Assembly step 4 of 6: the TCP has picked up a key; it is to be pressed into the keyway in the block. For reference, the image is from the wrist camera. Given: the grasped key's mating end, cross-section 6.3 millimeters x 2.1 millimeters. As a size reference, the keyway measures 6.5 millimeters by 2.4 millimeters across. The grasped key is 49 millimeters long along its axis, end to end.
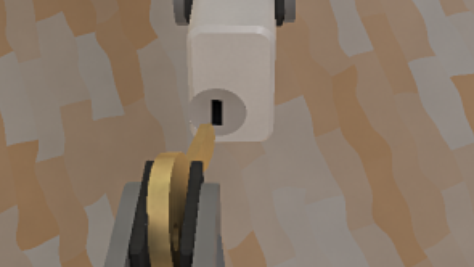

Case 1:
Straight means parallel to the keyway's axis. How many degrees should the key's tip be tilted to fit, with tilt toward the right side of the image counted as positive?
-6°
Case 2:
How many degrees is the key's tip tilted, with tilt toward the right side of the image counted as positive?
6°
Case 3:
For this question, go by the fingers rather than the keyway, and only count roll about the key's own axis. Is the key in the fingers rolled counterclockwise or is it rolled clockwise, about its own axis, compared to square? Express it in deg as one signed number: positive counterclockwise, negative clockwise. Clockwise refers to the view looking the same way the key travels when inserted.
6
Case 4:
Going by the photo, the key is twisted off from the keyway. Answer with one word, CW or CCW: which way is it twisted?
CCW
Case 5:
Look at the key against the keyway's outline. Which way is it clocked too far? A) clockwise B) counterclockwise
B
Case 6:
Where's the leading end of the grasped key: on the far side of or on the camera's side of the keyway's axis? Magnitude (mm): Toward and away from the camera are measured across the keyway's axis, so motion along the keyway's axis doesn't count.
Far side, 0.9 mm
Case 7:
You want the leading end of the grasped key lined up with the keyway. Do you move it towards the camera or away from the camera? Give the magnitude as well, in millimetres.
Towards, 0.9 mm
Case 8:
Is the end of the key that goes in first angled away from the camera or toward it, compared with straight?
away
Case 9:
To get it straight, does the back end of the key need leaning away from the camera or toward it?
Away from the camera
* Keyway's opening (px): (217, 112)
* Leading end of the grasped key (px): (209, 133)
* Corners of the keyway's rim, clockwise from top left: (211, 99), (222, 100), (222, 125), (211, 125)
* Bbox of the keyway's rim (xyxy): [211, 99, 222, 125]
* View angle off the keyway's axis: 38°
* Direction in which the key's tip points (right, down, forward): [0.06, -0.18, 0.98]
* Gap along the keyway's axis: 5.8 mm
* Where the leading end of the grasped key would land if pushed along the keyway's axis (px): (211, 115)
